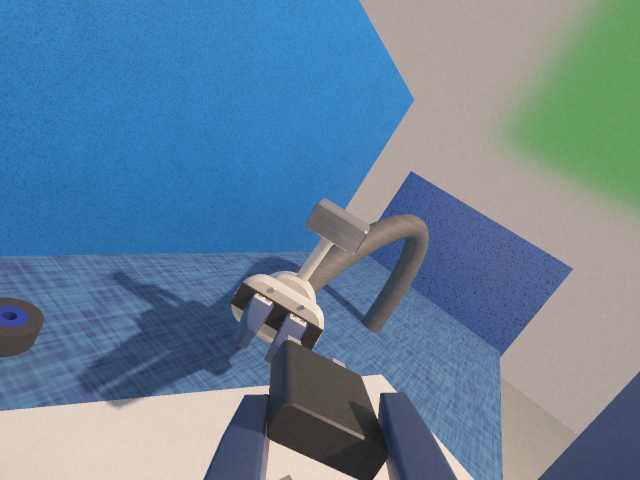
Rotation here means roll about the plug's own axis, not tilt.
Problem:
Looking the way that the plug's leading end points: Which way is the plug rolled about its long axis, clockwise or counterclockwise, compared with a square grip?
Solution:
clockwise
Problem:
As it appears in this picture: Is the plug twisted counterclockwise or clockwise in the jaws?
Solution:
clockwise
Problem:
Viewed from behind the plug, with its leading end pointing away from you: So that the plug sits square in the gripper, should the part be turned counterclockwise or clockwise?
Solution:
counterclockwise
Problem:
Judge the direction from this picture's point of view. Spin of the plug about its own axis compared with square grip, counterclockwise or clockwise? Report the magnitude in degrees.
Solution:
clockwise, 31°
